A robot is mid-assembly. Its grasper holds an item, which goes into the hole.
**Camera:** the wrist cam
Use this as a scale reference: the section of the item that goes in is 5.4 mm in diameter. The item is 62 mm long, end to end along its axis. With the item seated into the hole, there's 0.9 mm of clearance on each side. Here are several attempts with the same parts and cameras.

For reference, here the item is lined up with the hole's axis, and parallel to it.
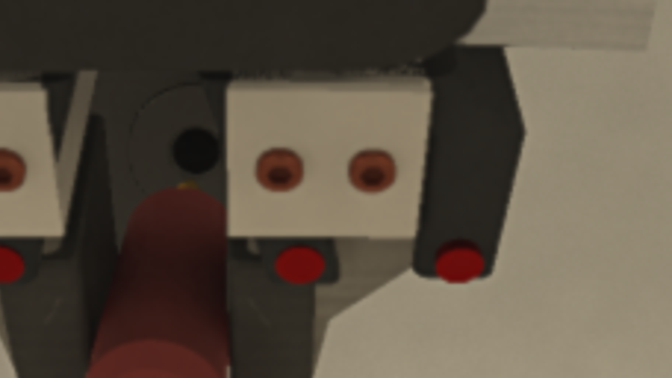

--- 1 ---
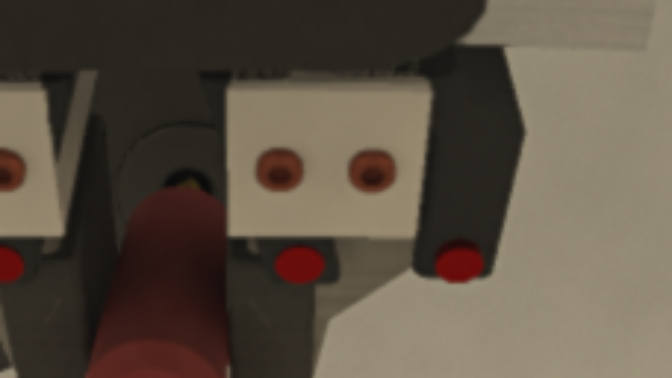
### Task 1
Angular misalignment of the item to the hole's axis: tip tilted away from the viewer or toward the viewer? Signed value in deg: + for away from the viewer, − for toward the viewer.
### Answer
0
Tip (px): (191, 180)
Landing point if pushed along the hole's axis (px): (192, 172)
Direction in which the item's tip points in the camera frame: [-0.06, -0.45, 0.89]

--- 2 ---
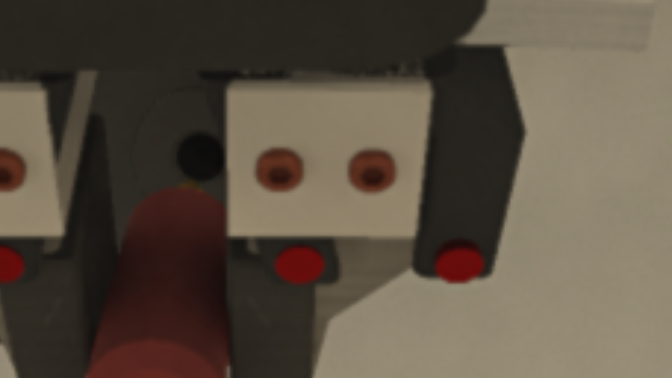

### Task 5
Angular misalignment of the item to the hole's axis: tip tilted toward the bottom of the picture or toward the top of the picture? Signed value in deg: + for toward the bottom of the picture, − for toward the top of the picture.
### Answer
-7
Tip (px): (191, 180)
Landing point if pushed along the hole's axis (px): (200, 168)
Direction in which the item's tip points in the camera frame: [-0.06, -0.45, 0.89]
